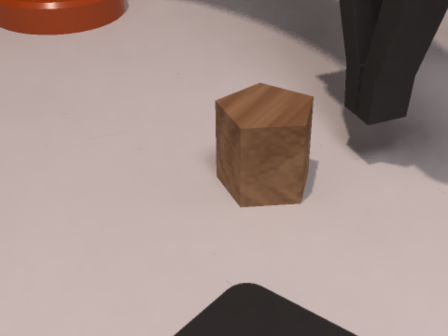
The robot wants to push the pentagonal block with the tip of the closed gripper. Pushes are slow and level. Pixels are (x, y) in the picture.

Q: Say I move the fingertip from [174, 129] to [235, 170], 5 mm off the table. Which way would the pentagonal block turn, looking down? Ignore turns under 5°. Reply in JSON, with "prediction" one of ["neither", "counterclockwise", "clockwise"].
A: {"prediction": "counterclockwise"}
